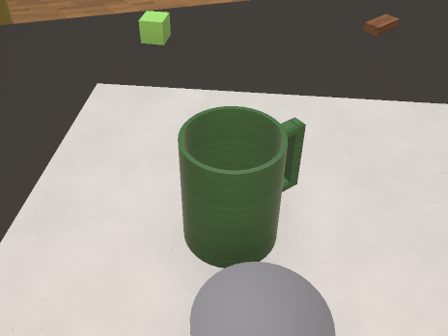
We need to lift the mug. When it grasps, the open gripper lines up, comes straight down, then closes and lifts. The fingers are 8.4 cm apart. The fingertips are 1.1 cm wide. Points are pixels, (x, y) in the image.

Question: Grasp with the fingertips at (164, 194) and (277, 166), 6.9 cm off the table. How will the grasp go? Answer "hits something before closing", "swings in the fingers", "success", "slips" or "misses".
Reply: hits something before closing
